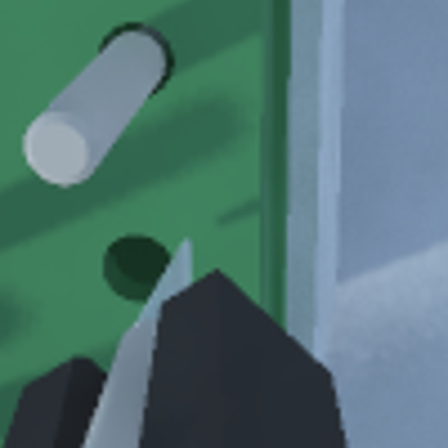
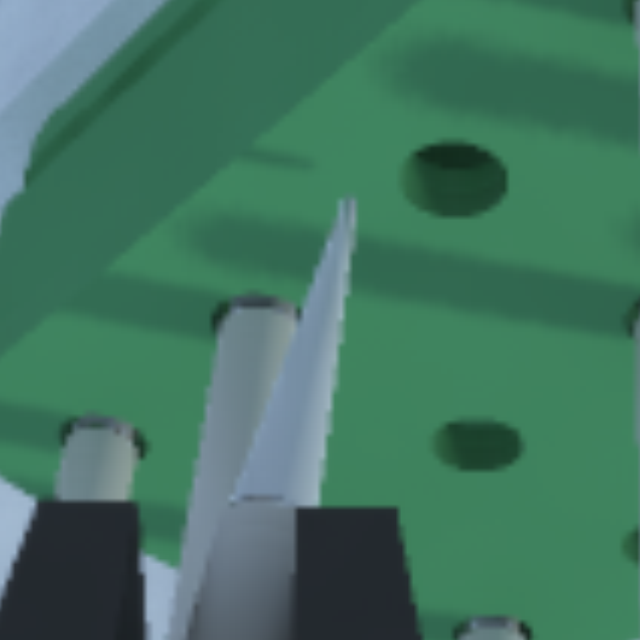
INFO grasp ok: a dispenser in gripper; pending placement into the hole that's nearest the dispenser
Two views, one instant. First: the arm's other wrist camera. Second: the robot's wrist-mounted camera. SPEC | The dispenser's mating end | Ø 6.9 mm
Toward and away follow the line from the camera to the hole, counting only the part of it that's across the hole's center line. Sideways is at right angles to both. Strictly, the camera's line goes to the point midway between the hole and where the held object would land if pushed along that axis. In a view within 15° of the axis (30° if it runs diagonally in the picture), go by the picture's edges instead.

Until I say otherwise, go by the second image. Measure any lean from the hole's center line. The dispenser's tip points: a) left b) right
b

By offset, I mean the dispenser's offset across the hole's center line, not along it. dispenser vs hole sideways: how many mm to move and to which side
9 mm, right
